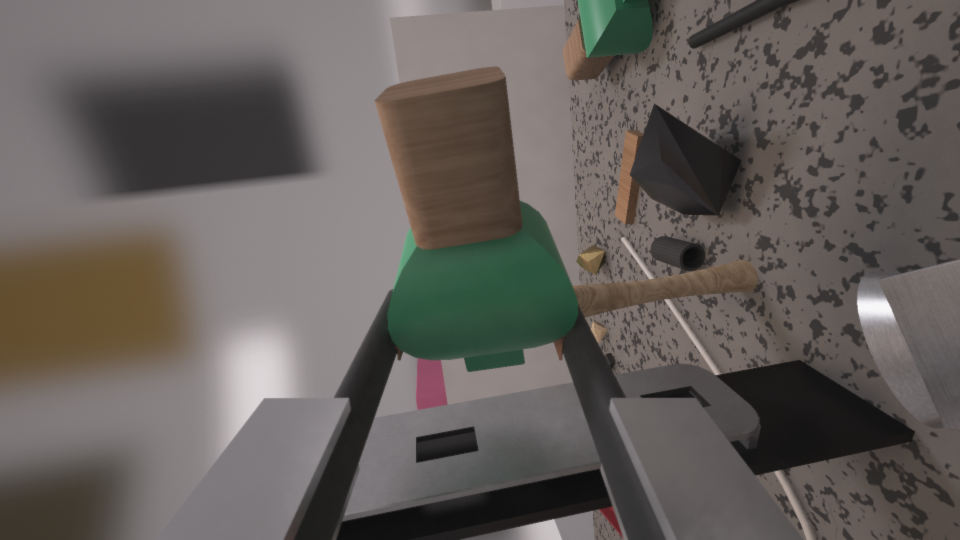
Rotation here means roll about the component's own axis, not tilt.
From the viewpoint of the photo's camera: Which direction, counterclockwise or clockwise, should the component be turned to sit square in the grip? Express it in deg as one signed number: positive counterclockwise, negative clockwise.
-2

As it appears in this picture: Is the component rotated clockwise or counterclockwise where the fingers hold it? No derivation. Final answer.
Counterclockwise
